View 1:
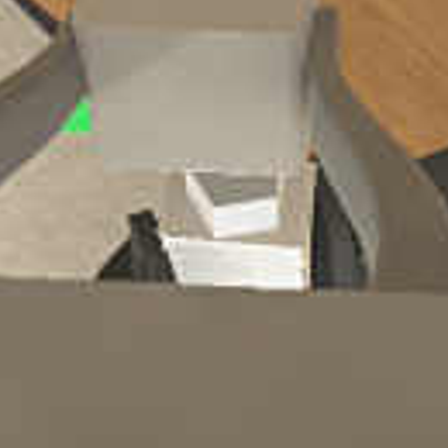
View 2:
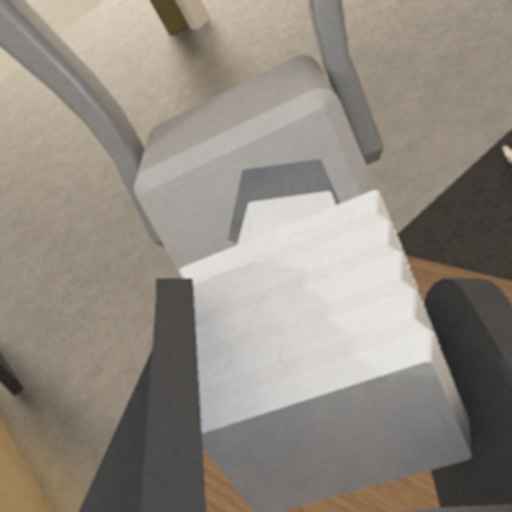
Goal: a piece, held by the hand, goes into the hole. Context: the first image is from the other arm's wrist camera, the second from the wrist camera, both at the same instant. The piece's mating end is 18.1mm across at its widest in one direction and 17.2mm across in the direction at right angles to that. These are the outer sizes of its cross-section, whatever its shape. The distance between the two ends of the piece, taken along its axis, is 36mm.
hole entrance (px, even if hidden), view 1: (233,123)
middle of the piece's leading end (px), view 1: (237,168)
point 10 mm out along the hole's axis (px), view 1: (236,168)
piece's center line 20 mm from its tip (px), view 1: (240,229)
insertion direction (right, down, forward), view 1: [0.00, -0.78, -0.62]
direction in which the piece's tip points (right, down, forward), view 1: [0.03, -0.61, -0.79]
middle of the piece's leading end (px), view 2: (291,238)
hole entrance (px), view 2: (286,213)
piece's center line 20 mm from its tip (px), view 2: (312,338)
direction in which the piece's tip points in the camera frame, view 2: [0.00, -0.66, 0.75]
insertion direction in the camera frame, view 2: [0.07, -0.47, 0.88]
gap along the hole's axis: 9.8 mm
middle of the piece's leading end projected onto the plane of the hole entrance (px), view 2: (286,212)
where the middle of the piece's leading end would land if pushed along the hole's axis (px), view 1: (234,124)
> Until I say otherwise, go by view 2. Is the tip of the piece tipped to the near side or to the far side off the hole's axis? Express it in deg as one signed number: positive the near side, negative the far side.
14
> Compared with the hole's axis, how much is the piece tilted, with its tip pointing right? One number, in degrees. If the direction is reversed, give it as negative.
0
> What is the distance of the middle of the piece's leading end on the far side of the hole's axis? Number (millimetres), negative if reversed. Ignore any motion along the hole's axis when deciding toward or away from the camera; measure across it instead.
-0.2
